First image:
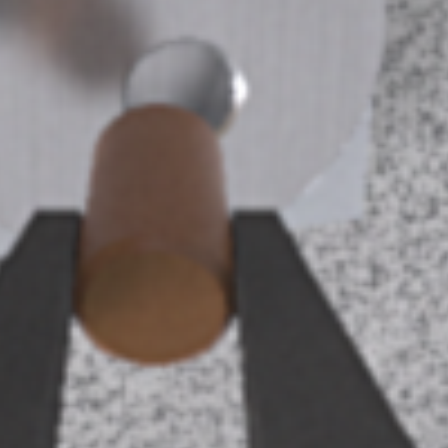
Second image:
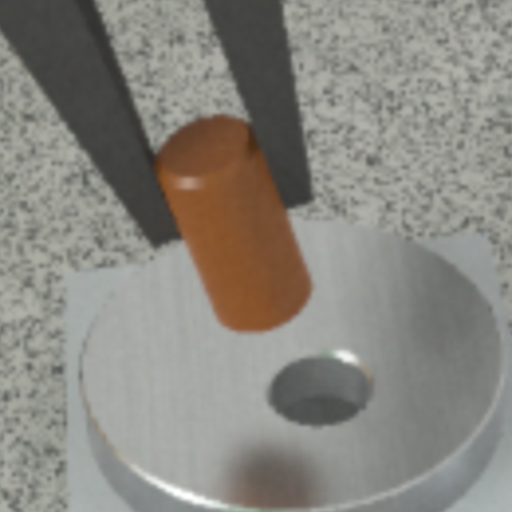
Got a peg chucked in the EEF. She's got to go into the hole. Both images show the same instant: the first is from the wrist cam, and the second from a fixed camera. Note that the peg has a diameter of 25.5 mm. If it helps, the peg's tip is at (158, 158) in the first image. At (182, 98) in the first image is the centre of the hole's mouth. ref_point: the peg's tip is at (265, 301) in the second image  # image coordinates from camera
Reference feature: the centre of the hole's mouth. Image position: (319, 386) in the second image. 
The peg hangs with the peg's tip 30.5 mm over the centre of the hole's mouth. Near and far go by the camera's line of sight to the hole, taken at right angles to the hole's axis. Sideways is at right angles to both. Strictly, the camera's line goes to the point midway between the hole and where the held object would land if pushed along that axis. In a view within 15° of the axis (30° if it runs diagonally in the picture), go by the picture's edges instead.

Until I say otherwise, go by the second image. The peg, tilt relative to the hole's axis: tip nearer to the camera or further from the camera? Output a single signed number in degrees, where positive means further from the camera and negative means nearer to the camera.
1
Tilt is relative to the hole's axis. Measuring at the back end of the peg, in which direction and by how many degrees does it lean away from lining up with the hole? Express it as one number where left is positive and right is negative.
+13°
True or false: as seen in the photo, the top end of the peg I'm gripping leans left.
True
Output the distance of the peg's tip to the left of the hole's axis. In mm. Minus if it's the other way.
12.3
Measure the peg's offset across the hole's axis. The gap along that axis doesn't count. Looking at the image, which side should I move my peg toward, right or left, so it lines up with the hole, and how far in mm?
Right, 12.3 mm
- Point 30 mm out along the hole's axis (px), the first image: (218, 155)
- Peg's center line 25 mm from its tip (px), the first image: (156, 222)
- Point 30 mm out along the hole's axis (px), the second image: (314, 300)
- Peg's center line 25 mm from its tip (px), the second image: (236, 229)
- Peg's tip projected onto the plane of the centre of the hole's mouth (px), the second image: (271, 389)
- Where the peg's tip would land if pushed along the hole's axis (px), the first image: (128, 99)
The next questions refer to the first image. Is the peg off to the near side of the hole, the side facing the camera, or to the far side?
near
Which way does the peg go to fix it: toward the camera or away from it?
Away from the camera, 6.2 mm.
